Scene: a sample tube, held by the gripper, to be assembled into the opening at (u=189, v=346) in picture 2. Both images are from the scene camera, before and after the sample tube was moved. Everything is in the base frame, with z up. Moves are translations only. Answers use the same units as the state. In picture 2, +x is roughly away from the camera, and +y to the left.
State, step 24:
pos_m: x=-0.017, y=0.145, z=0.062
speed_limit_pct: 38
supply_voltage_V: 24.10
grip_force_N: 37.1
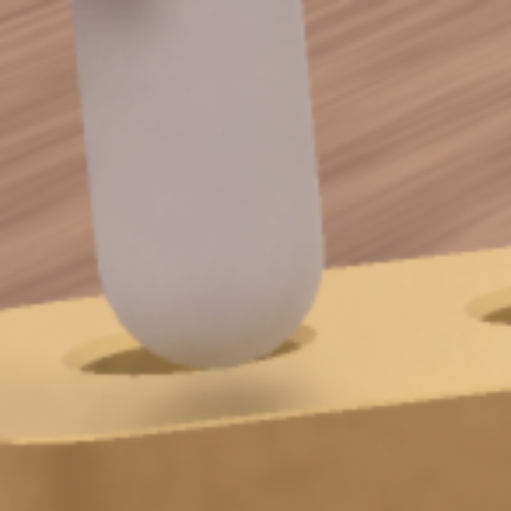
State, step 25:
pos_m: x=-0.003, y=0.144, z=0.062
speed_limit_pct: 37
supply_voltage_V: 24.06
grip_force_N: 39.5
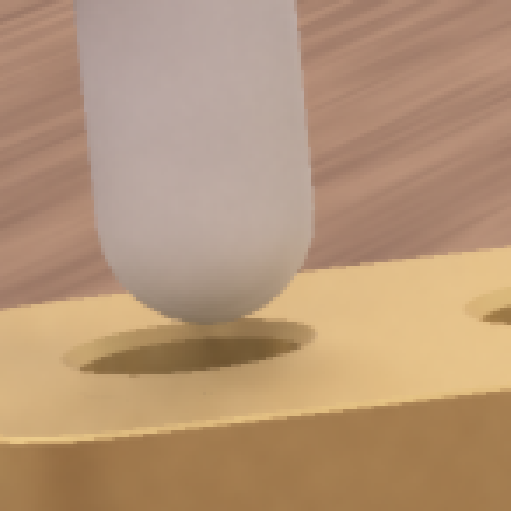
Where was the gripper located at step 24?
x=-0.017, y=0.145, z=0.062
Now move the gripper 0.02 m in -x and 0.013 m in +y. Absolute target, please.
x=-0.023, y=0.157, z=0.062
